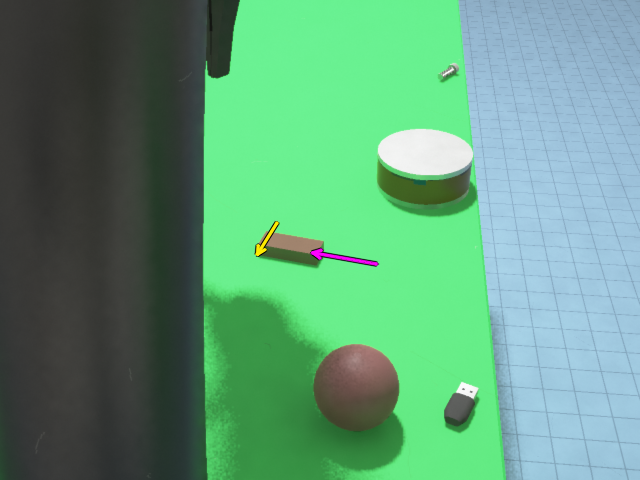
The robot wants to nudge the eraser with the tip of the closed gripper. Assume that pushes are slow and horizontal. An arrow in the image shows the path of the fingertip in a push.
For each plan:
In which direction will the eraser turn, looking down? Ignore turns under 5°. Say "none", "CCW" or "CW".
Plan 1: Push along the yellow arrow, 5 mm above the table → CCW
